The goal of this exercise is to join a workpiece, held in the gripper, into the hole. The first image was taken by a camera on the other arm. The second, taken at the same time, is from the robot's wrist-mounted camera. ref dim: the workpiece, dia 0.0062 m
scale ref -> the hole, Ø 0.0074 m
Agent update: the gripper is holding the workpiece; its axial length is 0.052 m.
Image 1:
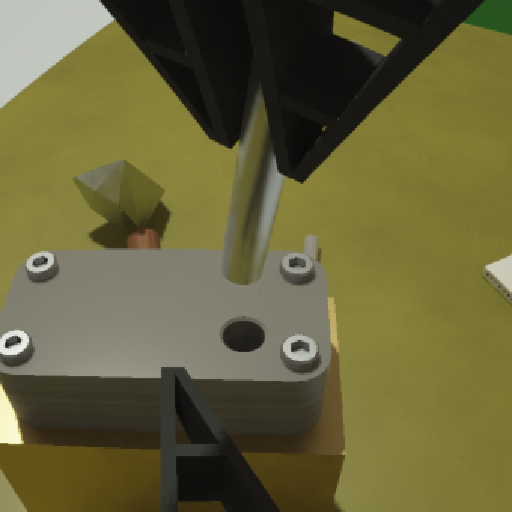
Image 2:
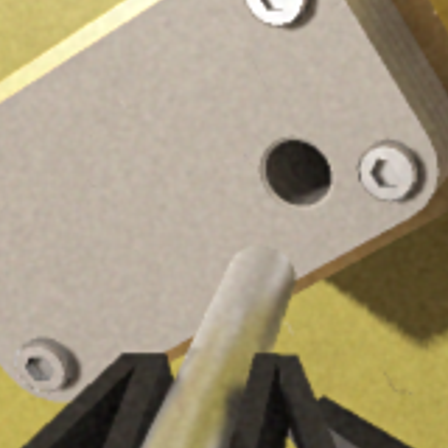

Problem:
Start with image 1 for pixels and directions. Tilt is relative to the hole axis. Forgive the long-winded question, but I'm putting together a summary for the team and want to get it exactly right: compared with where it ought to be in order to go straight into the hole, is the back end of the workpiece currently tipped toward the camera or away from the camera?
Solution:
Toward

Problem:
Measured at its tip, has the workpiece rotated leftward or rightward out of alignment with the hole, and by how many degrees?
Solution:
Leftward, 7°

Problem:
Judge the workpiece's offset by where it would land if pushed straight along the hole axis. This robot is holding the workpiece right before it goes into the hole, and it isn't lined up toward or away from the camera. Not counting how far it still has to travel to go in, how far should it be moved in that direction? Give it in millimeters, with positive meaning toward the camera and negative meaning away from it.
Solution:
-5.3 mm

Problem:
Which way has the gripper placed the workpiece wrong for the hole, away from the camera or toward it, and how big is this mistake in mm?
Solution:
Toward the camera, 5.3 mm.

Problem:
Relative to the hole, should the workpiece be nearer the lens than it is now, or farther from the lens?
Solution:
Farther
